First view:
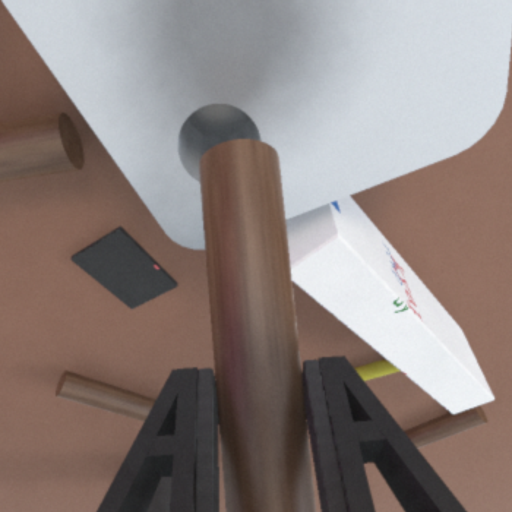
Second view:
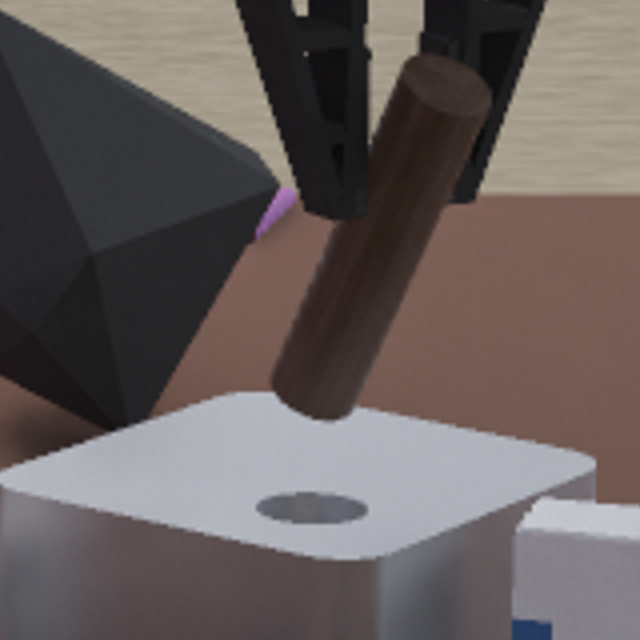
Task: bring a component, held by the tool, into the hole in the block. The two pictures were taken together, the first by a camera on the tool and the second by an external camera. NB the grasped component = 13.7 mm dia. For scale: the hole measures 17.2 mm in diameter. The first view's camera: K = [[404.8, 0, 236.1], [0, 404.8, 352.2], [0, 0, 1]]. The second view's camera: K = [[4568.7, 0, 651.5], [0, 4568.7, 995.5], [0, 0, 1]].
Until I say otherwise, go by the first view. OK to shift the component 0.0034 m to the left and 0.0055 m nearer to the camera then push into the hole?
No. That move goes the wrong way. Tilt the component's rear end 29.7° nearer to the camera, pivoting on its leading end. Move the component 0.0034 m to the left and 0.0055 m further from the camera. Then push it straight in.
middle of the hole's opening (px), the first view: [219, 148]
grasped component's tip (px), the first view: [239, 165]
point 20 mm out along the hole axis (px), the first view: [221, 206]
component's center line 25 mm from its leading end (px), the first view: [252, 309]
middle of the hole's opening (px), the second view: [312, 508]
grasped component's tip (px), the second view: [312, 390]
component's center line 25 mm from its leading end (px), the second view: [367, 265]
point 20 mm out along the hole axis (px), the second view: [314, 379]
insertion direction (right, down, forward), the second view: [-0.05, 0.93, 0.38]
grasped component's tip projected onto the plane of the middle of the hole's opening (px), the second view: [310, 496]
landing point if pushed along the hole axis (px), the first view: [235, 119]
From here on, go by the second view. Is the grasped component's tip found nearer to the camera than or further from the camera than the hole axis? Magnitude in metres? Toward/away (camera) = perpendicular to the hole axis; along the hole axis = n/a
0.0065 m further
